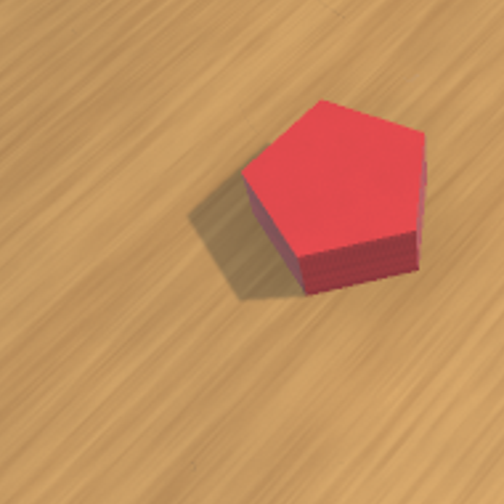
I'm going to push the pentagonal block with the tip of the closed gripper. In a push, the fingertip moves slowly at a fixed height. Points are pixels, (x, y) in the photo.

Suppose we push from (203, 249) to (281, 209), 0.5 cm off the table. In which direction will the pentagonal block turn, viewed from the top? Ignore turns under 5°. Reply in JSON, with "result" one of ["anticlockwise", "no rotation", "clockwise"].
{"result": "clockwise"}

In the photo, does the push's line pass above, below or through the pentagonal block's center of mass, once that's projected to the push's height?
Above it

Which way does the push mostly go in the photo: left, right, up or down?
right
